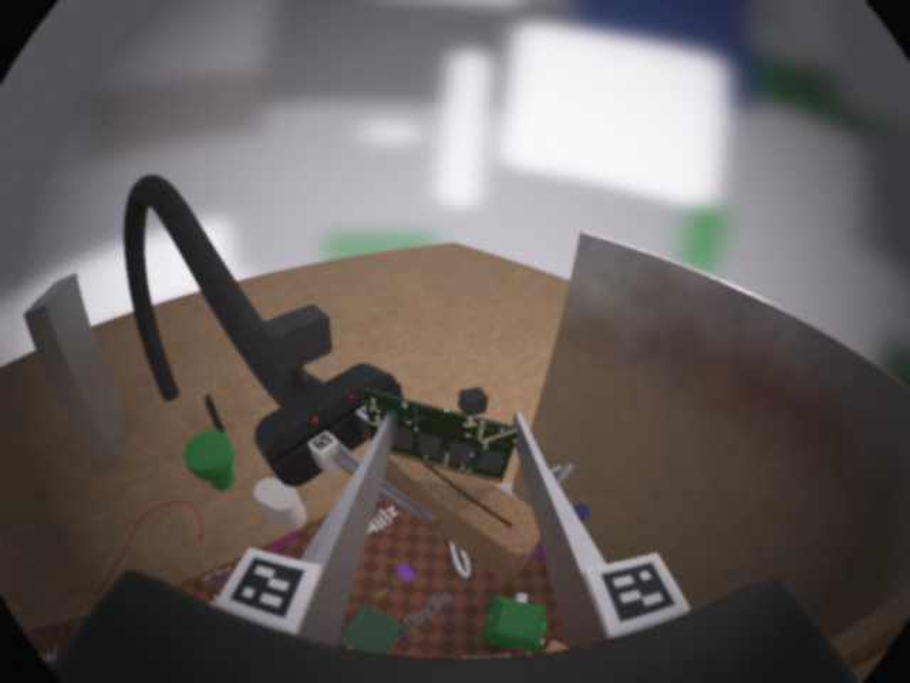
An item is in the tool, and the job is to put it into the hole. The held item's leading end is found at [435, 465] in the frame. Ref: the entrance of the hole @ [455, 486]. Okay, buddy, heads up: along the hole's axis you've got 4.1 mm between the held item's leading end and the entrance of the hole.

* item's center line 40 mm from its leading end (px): [438, 412]
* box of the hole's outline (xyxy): [407, 450, 511, 526]
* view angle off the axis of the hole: 32°
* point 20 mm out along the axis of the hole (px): [455, 462]
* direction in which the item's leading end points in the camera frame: [-0.09, 0.82, 0.57]
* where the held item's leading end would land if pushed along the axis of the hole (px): [435, 470]
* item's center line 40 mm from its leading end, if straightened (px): [432, 408]
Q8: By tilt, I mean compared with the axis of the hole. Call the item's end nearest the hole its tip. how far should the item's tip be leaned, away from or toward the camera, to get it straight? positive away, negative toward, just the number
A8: -3°
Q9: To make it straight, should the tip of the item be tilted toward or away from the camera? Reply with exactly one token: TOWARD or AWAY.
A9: TOWARD
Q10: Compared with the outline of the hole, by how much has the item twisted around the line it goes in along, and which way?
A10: Anticlockwise, 27°.
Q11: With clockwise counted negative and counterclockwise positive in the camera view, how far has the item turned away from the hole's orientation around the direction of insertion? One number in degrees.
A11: +27°
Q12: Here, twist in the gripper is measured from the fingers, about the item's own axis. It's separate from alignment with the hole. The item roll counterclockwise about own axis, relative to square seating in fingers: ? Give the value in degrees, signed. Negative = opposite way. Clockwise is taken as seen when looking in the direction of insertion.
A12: -14
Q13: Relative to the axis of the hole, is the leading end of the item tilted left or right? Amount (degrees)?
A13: left, 3°
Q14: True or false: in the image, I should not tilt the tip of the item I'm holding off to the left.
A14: True
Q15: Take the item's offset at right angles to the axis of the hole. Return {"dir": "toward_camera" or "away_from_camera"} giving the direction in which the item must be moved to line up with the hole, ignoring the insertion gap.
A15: {"dir": "toward_camera"}
